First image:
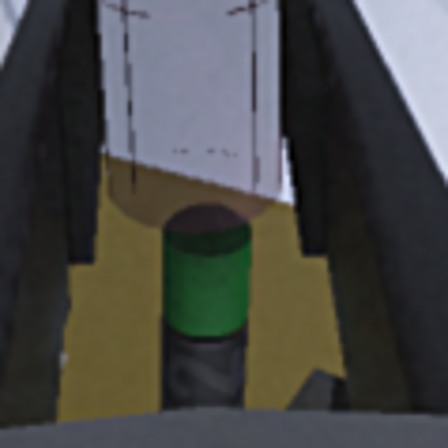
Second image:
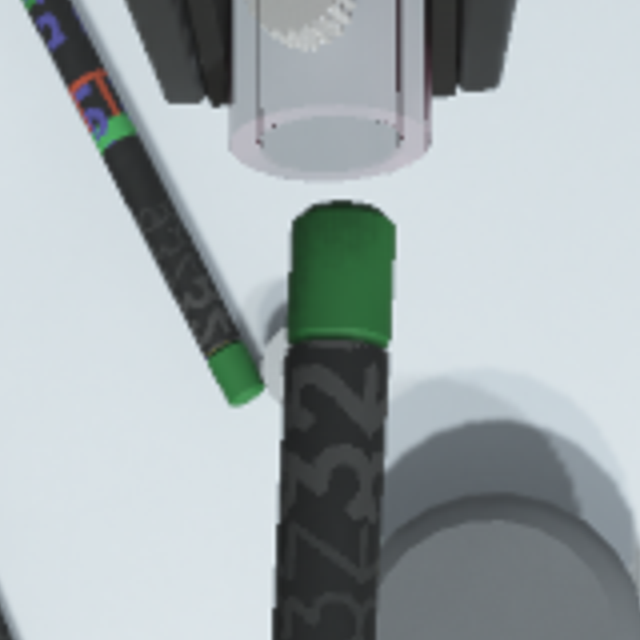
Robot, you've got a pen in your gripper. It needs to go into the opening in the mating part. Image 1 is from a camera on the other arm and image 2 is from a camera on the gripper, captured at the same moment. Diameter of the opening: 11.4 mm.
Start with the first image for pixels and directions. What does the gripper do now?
Tilt the pen's rear end 3° right, pivoting on its leading end. Shift the pen 1 mm left and 1 mm closer to the camera. Then guide it straight in.
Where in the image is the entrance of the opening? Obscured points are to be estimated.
(195,183)
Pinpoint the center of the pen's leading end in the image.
(208,222)
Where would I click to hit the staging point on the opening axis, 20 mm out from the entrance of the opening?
(201,356)
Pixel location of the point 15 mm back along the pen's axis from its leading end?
(203,348)
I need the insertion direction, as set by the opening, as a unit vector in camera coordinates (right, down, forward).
[-0.03, -0.88, -0.47]
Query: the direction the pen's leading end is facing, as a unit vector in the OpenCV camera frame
[0.02, -0.88, -0.48]
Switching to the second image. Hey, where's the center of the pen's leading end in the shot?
(344,214)
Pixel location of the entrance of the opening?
(330,145)
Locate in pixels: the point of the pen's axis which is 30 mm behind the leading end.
(325,589)
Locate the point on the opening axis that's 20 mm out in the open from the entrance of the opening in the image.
(331,398)
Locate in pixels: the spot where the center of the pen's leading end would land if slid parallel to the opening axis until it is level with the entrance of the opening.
(344,150)
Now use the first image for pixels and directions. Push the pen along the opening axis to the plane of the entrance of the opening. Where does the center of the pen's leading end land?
(206,176)
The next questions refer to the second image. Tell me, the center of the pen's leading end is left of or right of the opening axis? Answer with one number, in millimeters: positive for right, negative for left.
1
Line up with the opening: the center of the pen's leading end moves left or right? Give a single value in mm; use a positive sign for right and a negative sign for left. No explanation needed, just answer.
-1
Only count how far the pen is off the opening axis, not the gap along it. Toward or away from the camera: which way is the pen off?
Away from the camera
